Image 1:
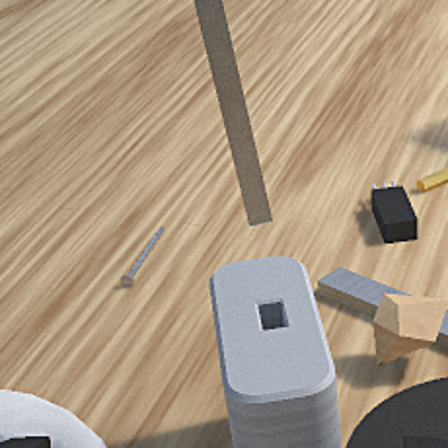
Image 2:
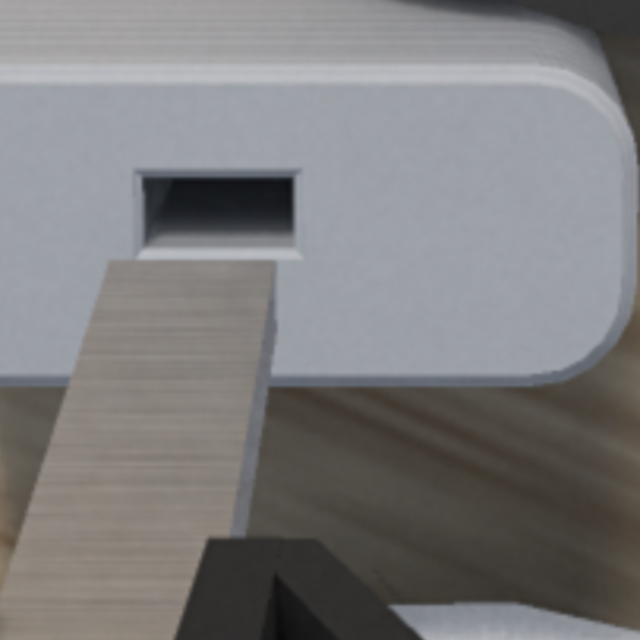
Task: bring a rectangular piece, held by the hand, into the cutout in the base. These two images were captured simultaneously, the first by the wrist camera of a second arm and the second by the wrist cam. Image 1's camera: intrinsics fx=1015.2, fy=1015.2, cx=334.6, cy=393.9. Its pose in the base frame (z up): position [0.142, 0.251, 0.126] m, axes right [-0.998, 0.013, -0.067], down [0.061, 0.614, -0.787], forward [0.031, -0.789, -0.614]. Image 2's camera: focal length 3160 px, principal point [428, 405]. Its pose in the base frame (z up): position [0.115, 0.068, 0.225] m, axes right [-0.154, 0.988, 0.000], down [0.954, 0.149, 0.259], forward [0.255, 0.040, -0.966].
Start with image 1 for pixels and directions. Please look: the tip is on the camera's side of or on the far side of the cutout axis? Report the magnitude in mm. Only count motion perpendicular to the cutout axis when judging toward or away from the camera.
0 mm

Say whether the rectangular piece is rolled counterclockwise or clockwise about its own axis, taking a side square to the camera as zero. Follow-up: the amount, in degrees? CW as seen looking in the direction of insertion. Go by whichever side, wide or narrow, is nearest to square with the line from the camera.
Clockwise, 0.1°

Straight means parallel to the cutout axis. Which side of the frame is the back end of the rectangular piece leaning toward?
Left

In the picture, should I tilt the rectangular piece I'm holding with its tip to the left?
Yes
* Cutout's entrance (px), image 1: [271, 313]
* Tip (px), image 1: [258, 213]
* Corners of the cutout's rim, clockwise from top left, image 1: [257, 302], [280, 299], [286, 325], [262, 329]
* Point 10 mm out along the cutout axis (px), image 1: [266, 275]
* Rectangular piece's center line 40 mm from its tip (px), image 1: [213, 23]
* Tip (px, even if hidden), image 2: [194, 293]
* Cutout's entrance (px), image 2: [218, 214]
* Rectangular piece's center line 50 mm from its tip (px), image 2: [117, 617]
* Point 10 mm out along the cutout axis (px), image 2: [209, 244]
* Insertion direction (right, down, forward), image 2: [0.00, -0.26, 0.97]
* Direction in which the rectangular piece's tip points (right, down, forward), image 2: [0.01, -0.35, 0.94]
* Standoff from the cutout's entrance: 25 mm
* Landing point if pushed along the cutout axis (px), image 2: [219, 214]
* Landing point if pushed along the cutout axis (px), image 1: [271, 314]
